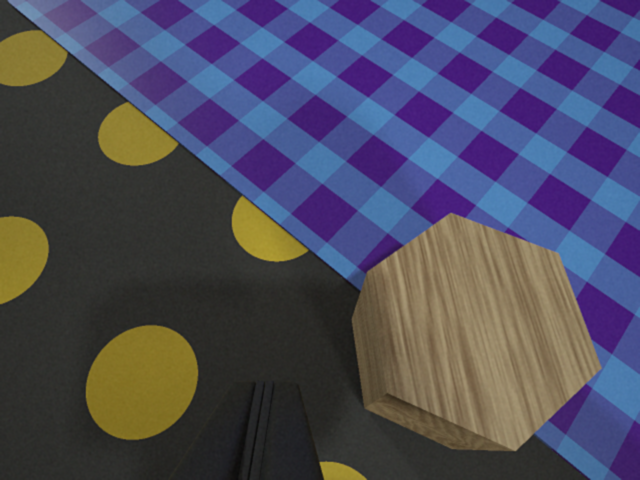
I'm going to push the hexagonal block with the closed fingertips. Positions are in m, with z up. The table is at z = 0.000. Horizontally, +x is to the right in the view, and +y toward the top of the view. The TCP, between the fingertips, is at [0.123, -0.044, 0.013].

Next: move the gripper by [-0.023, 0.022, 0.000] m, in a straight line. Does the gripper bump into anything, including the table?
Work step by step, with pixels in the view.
Path of the gripper's tip: [265, 387] to [174, 290]
Height above the table: 0.013 m to 0.013 m
Nothing is in the way.
Answer: No.
